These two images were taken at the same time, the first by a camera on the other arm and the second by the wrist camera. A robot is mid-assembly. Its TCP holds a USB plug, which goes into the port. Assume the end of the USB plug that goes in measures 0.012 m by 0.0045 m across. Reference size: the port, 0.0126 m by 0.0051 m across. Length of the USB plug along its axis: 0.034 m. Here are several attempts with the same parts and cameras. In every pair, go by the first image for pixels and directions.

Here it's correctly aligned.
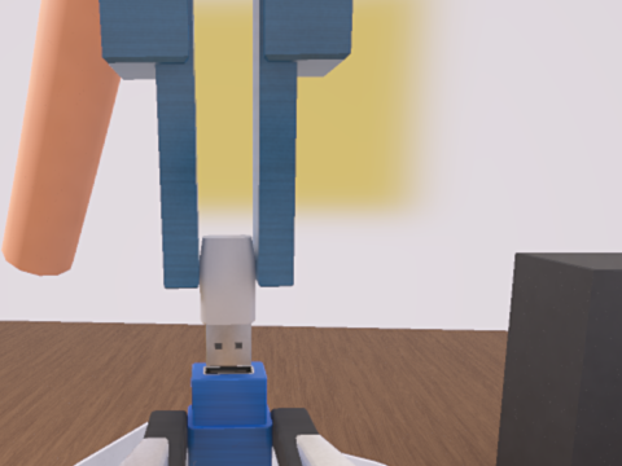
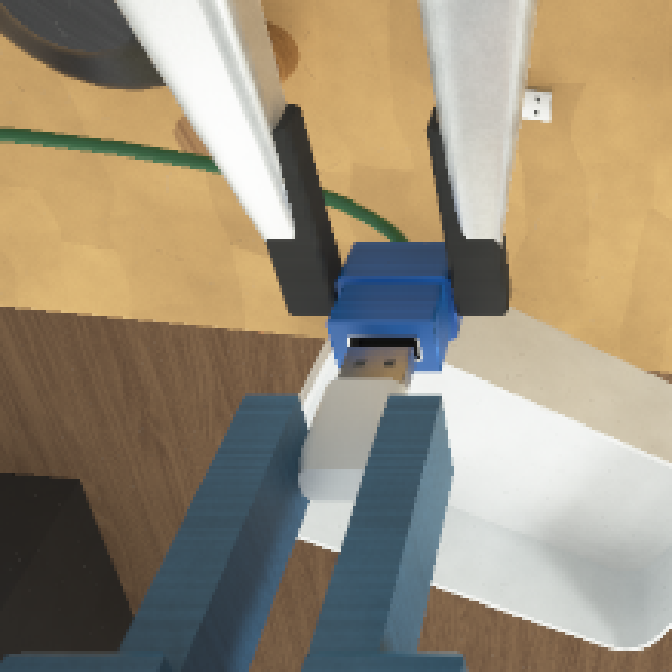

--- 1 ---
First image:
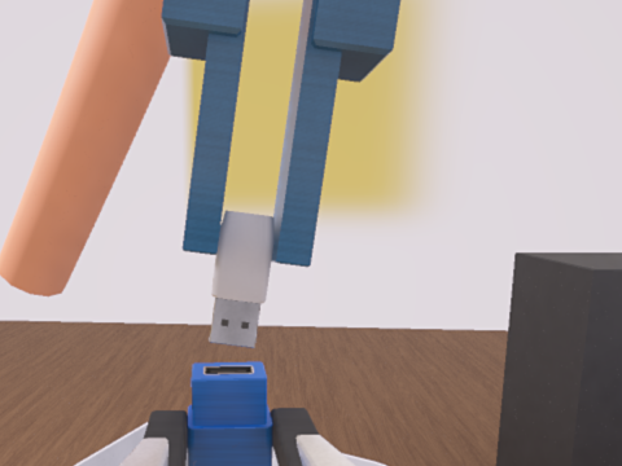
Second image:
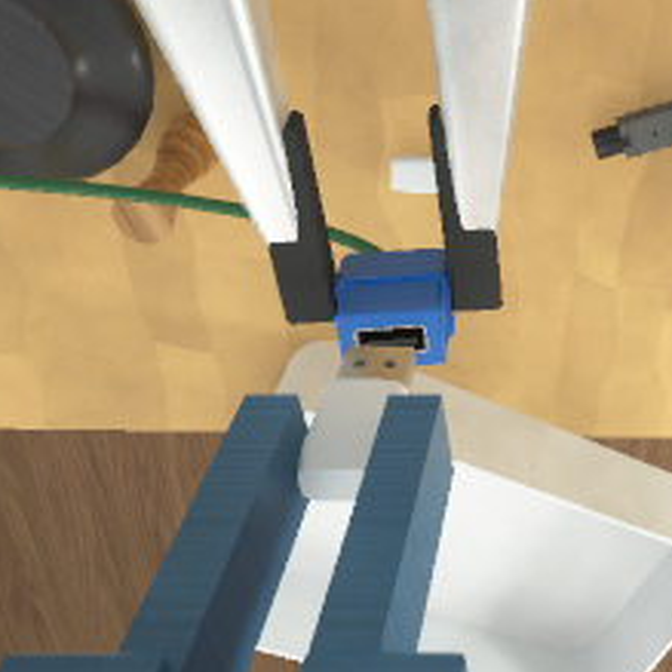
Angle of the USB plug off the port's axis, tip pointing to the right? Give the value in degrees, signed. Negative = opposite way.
-8
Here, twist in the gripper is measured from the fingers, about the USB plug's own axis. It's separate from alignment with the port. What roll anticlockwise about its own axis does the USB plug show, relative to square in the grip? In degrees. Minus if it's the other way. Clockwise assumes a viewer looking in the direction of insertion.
-1
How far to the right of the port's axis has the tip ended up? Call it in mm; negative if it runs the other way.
1
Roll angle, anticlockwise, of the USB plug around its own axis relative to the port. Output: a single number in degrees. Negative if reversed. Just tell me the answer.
-1
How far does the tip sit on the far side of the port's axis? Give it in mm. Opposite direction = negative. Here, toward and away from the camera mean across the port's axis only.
-1
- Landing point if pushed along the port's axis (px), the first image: (232, 371)

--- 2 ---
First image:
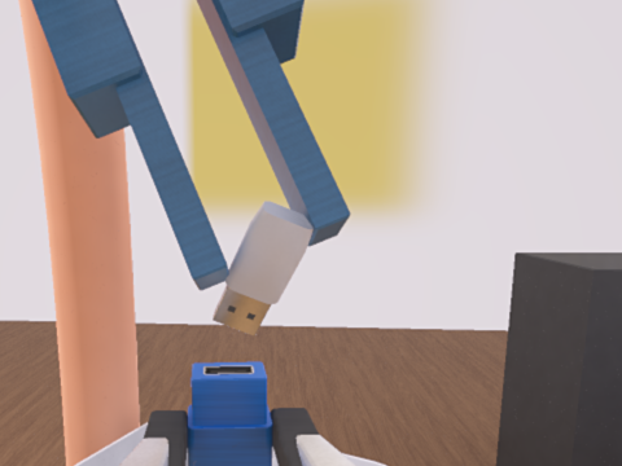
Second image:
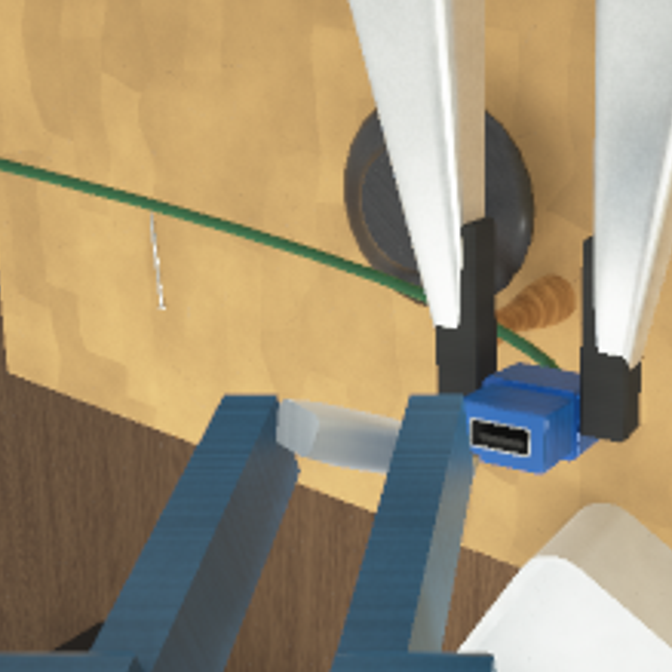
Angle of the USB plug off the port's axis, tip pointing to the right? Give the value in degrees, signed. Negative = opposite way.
-22
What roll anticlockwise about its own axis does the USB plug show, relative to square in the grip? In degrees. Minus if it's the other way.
-24
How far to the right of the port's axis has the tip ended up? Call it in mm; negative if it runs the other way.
2
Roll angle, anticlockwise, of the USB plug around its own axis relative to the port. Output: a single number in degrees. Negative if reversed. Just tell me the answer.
-5
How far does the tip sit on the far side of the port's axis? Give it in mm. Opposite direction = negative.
0
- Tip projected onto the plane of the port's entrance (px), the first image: (234, 369)
